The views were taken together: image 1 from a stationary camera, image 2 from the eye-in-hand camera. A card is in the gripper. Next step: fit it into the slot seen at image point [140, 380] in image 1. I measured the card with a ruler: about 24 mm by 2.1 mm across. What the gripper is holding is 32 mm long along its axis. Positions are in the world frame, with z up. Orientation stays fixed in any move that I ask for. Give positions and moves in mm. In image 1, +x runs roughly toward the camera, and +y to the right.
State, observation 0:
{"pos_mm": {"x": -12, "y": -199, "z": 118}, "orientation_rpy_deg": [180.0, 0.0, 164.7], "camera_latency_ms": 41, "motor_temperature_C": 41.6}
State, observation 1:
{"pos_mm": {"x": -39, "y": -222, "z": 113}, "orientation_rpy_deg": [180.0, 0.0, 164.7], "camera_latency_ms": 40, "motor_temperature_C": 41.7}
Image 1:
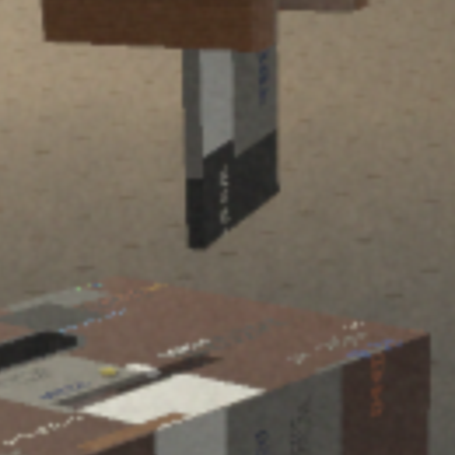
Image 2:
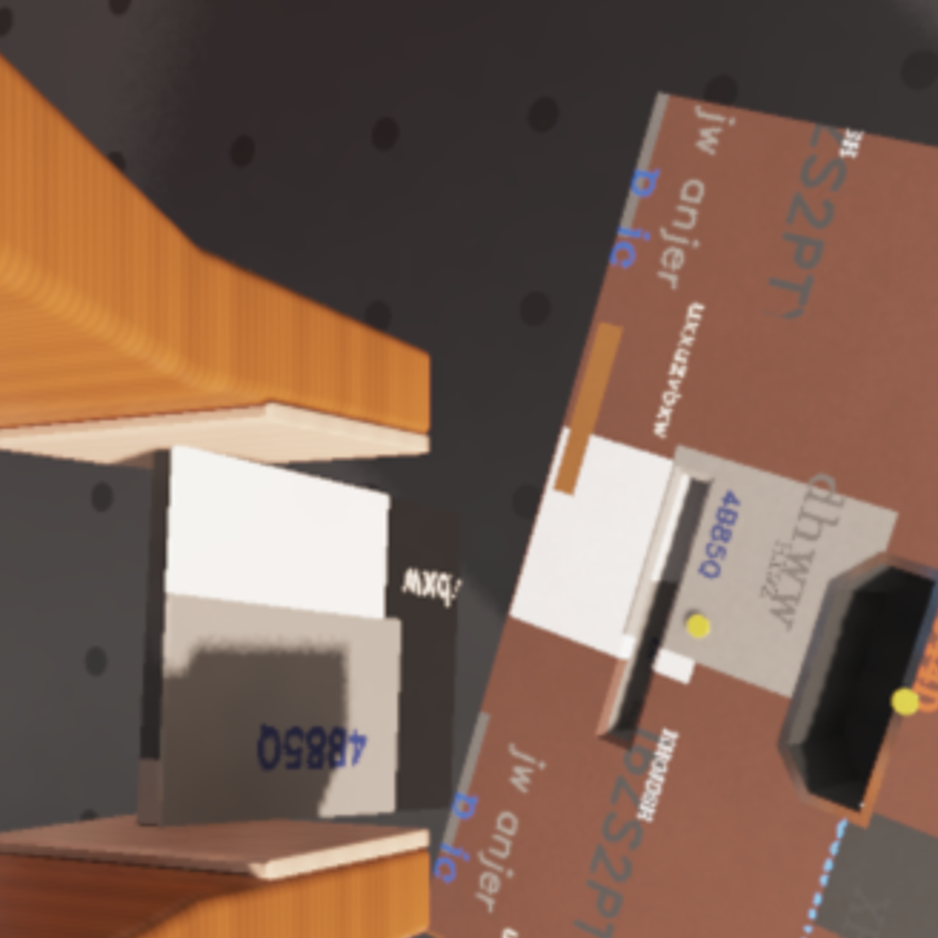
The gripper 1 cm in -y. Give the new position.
{"x": -39, "y": -232, "z": 113}
